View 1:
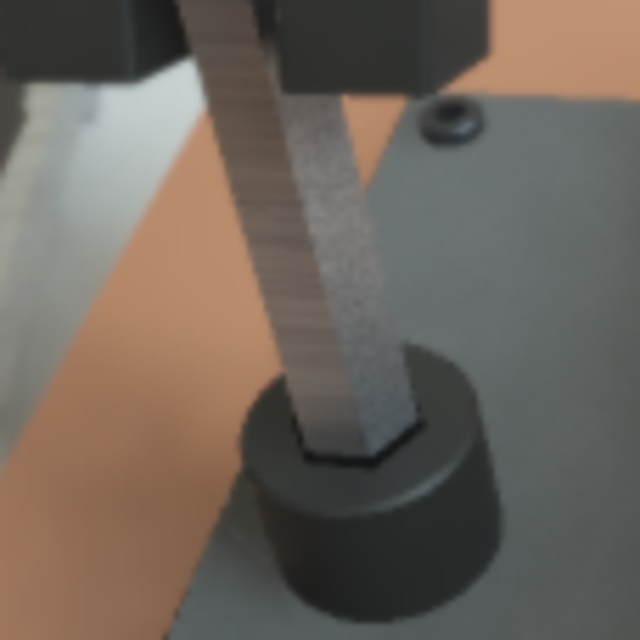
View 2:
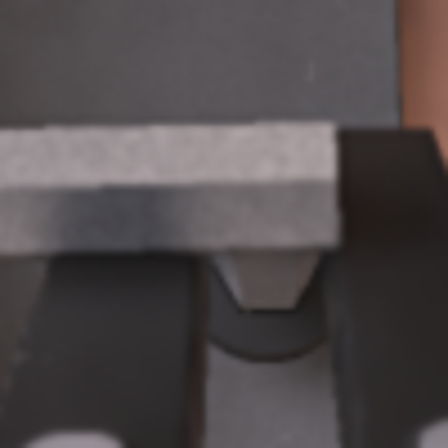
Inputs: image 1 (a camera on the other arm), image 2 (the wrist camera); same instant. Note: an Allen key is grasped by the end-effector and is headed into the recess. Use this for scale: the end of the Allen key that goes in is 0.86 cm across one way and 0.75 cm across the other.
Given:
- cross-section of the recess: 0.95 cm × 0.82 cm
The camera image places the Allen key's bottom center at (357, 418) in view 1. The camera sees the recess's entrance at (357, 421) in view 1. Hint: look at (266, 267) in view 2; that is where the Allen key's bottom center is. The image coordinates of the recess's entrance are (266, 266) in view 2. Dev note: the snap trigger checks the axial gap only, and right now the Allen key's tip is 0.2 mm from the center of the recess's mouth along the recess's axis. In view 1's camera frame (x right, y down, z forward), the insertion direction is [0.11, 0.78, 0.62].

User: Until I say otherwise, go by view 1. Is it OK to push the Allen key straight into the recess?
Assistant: Yes. It's lined up and straight, so slide it straight in.
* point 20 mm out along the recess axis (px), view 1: (294, 188)
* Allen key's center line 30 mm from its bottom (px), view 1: (259, 50)
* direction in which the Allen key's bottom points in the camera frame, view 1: [0.11, 0.78, 0.62]
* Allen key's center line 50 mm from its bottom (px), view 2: (265, 203)
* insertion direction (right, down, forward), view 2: [-0.09, 0.06, 0.99]
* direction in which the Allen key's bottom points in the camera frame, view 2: [-0.09, 0.06, 0.99]
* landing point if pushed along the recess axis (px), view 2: (266, 267)
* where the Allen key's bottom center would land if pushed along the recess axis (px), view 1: (357, 420)
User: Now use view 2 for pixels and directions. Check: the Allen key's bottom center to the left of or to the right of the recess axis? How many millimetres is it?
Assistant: 0 mm
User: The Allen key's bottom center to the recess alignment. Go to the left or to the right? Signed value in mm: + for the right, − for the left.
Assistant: 0
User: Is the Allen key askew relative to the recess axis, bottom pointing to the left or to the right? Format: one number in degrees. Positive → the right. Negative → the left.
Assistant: 0
